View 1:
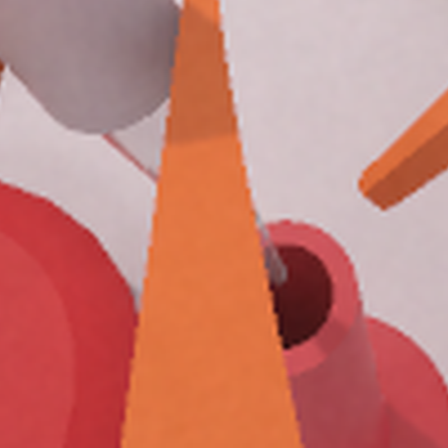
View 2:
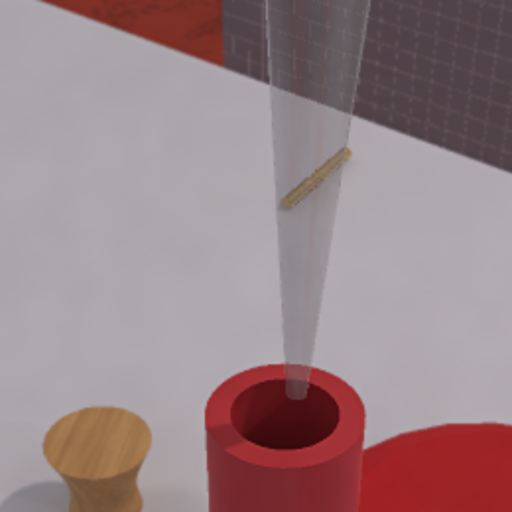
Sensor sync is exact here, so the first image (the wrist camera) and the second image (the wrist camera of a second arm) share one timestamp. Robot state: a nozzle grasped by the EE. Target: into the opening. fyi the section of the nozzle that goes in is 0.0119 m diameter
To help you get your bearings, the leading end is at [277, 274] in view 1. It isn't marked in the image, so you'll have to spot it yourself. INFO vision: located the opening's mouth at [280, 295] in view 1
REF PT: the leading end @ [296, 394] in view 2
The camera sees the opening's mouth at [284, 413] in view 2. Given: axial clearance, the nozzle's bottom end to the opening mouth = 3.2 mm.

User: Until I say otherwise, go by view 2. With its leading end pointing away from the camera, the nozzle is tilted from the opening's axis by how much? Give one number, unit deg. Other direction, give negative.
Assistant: -9
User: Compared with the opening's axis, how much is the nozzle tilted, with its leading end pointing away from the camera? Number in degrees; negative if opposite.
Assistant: -9
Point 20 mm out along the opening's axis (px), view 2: [286, 271]
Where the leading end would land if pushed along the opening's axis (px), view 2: [295, 415]
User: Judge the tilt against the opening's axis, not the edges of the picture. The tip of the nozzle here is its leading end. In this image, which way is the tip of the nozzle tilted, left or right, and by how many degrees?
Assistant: Left, 2 degrees
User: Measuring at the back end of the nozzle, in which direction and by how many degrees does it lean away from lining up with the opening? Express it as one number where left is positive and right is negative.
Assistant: -2°
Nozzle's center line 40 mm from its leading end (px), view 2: [315, 44]
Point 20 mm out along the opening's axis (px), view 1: [258, 227]
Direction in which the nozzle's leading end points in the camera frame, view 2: [0.00, 0.83, 0.55]
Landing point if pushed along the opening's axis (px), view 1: [280, 284]
